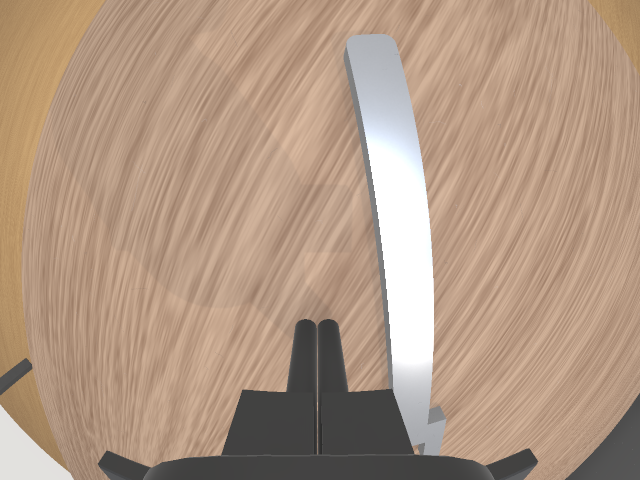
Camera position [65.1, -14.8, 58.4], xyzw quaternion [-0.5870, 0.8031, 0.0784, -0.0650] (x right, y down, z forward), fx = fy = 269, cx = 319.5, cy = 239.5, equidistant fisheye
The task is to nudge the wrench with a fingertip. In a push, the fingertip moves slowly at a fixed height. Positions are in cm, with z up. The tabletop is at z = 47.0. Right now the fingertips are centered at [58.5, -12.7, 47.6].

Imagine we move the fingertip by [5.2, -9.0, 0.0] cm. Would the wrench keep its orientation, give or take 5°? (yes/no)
no
